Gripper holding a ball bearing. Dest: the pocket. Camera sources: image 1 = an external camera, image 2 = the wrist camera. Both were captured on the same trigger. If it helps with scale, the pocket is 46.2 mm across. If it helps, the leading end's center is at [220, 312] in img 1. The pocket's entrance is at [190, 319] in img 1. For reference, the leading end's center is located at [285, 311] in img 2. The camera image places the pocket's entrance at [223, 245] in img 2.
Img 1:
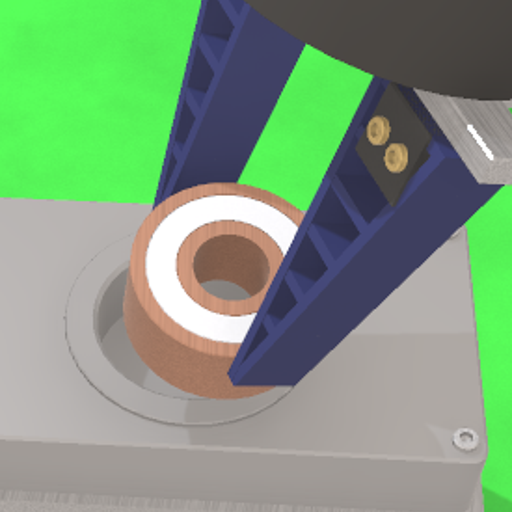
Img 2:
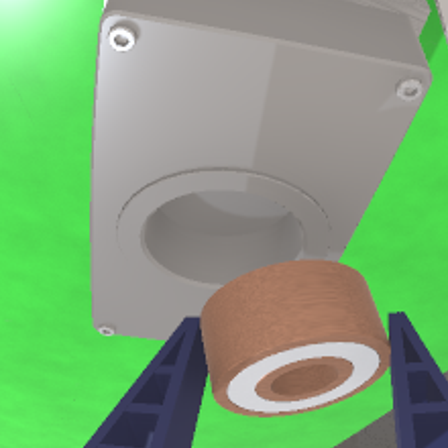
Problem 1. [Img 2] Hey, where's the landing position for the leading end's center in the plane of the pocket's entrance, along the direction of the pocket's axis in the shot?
[280, 239]

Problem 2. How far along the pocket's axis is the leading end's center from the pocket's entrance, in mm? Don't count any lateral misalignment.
23.6 mm

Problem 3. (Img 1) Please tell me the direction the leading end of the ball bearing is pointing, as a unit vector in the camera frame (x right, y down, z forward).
[-0.03, 0.48, 0.87]

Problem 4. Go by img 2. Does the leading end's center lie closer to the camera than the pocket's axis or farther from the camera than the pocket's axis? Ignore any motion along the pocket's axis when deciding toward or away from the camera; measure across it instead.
closer

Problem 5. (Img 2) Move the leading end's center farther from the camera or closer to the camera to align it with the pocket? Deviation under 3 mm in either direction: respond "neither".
neither

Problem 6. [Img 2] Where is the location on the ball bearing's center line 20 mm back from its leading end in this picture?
[304, 377]

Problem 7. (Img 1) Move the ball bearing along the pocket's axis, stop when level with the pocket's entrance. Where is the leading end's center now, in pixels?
[213, 371]

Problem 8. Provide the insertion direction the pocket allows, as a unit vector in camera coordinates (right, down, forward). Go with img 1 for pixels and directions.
[0.02, 0.61, 0.79]

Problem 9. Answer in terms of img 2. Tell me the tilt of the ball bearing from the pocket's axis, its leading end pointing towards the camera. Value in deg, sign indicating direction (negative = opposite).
-1.2

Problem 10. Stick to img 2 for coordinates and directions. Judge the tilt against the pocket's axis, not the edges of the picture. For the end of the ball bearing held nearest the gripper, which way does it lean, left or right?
right

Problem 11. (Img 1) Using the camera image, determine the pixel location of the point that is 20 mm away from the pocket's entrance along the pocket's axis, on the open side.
[195, 268]

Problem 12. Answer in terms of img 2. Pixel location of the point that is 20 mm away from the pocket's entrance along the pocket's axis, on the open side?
[223, 305]

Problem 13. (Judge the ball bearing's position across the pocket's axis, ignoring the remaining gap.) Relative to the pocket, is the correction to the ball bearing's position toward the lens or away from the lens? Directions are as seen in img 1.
Away from the lens
